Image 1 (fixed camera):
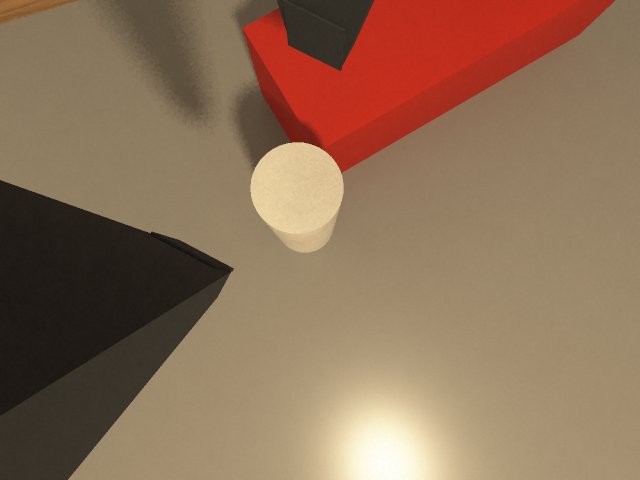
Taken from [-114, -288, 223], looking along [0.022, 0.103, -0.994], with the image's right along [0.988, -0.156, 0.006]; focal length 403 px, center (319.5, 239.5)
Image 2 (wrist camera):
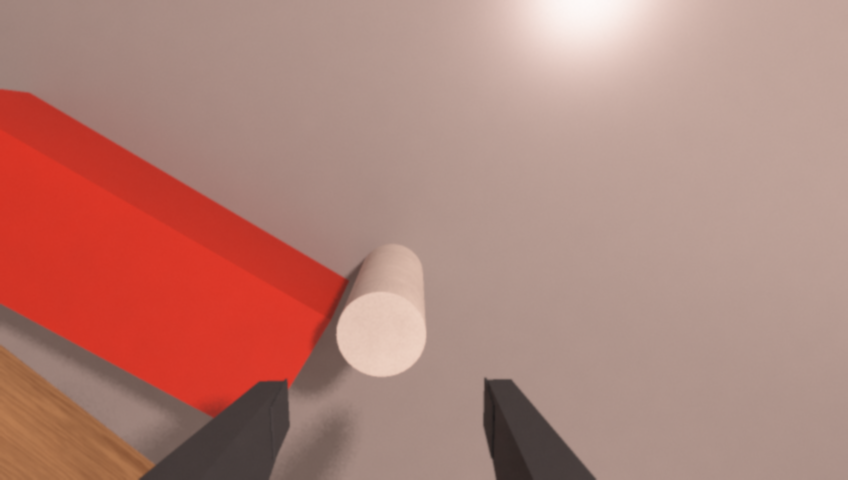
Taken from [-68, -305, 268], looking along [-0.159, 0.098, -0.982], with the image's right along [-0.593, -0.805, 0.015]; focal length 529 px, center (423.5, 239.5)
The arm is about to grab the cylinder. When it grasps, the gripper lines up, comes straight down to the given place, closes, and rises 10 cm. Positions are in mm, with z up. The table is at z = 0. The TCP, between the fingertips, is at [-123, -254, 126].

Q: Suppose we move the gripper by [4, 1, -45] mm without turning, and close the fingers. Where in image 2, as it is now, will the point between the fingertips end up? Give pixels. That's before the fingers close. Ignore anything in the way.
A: [384, 335]

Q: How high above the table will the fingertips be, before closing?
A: 81 mm

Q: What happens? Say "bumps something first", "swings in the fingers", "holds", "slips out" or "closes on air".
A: holds
